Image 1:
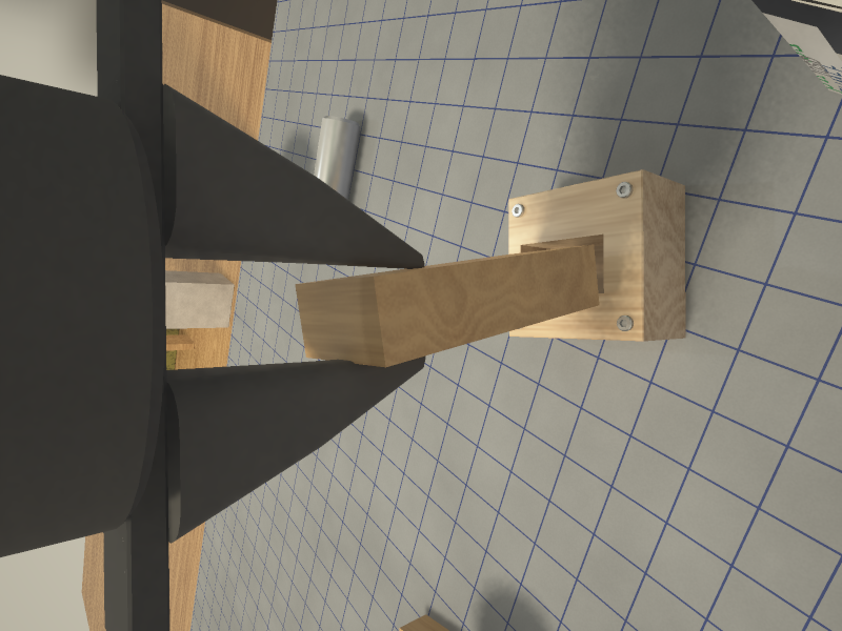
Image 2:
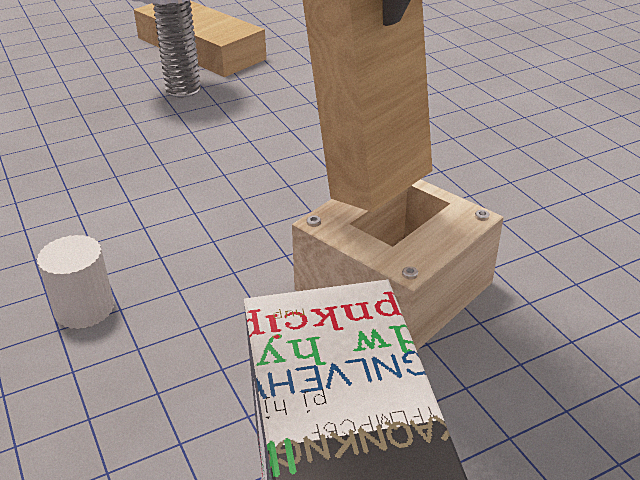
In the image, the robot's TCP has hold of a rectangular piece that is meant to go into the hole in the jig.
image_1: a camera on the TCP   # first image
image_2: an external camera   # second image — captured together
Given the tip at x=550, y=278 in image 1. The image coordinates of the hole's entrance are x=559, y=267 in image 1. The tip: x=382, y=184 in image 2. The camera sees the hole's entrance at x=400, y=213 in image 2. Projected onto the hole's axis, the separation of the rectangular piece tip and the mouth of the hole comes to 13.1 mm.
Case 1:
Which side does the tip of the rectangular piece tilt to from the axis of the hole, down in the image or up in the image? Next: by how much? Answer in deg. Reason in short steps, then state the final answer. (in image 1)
Tip at x=550, y=278
50 mm back along its center line: x=440, y=300
If it were straight, that would be at x=438, y=269
The difference has a component of 30.3 px down in the image
At about 3.78 px/mm, that's 30.3 / 3.78 = 8.0 mm
Its tail end leans asin(8.0 / 50) = 9° that way, so its tip points up in the image
Answer: Up, 9°
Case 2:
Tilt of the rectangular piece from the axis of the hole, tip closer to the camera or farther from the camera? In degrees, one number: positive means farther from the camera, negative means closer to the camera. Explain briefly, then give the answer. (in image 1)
Tip at x=550, y=278
50 mm back along its center line: x=440, y=300
If it were straight, that would be at x=438, y=269
The difference has a component of 3.0 px closer to the camera
At about 2.58 px/mm, that's 3.0 / 2.58 = 1.2 mm
Its tail end leans asin(1.2 / 50) = 1° that way, so its tip points farther from the camera
Answer: 1
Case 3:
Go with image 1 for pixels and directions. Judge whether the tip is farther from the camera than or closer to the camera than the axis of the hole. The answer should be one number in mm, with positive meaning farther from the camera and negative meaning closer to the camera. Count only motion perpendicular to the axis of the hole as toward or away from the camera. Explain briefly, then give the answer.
Image 1: tip at x=550, y=278, hole at x=559, y=267
Image 2: tip at x=382, y=184, hole at x=400, y=213
Let g be the gap along the axis, d the offset away from image 1's camera, and s the offset downward in image 1
s ≈ 3.8 mm
In image 1 it looks 2.3 mm out along the axis: 0.57 g + 0.82 d - 0.01 s = 2.3
In image 2 it looks 9.6 mm out along the axis: 0.81 g + 0.42 d + 0.4 s = 9.6
Solving: g = 13.3 mm, d = -6.4 mm
Answer: -6.4
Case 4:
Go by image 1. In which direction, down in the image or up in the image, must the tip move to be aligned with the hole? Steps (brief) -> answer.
Tip at x=550, y=278, hole at x=559, y=267
Gap along the axis ≈ 13.1 mm
Pushed straight in, it lands at x=573, y=279
Its miss has a component of 11.1 px down in the image
Scale that way ≈ 2.89 px/mm
Offset = 11.1 / 2.89 = 3.8 mm
Answer: Up
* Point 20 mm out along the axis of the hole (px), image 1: x=523, y=263
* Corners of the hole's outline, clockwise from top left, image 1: x=520, y=244, x=603, y=234, x=603, y=293, x=520, y=296
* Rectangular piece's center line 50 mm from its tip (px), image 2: x=368, y=41
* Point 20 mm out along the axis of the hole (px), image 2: x=403, y=165
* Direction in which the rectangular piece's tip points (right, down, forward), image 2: [0.13, 0.85, 0.52]
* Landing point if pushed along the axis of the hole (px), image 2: x=380, y=215
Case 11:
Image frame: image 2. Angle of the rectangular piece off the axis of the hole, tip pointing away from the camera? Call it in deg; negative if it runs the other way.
-6
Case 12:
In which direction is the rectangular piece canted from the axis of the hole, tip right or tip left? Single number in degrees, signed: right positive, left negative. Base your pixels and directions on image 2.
8
